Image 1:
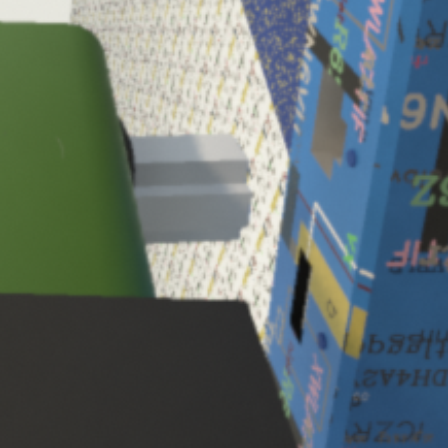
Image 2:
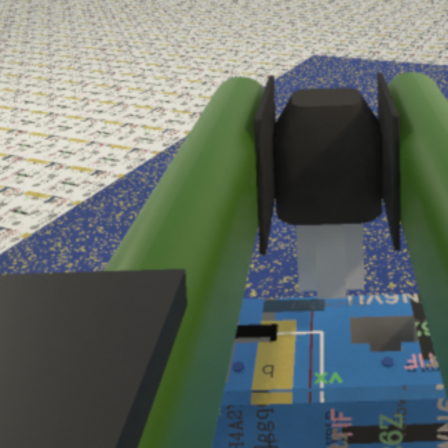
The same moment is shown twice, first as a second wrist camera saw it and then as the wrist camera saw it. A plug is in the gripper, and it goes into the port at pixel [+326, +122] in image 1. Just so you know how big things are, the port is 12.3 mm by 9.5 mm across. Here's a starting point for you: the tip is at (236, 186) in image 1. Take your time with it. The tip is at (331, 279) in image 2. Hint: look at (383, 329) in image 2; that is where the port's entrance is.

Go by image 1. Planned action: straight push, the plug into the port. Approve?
No. Swing the plug's tail end 2.8° farther from the camera, pivoting on its tip. Move the plug 7.9 mm up in the image and 5.2 mm closer to the camera. Then slide it straight in.
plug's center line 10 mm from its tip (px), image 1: (160, 189)
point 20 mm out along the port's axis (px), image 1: (167, 122)
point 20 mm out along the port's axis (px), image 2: (382, 230)
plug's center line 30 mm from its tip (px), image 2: (327, 127)
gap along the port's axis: 10.2 mm
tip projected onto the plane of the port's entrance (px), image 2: (332, 328)
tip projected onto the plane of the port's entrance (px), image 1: (315, 186)
